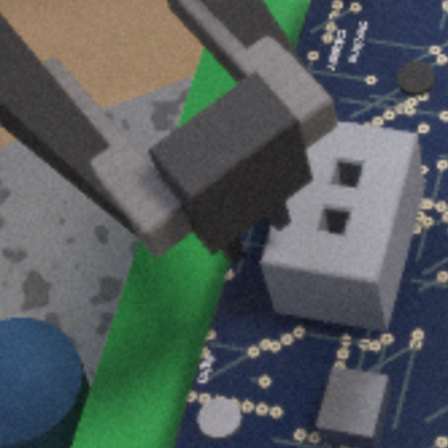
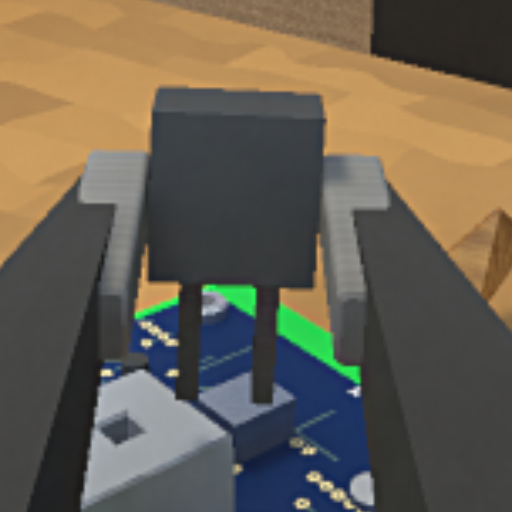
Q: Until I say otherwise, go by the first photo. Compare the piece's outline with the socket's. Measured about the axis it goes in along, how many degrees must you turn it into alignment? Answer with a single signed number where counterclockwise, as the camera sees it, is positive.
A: +38 degrees

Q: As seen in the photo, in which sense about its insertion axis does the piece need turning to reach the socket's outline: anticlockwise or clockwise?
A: anticlockwise

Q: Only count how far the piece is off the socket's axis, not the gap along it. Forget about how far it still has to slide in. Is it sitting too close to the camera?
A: Yes

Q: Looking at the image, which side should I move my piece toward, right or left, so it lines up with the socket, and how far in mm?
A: Right, 12.9 mm

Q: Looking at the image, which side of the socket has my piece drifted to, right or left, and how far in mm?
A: Left, 12.9 mm

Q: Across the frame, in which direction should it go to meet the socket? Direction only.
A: right

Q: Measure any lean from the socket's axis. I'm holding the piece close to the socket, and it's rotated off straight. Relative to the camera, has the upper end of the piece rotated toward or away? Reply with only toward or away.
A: toward

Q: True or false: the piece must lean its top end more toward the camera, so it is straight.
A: False
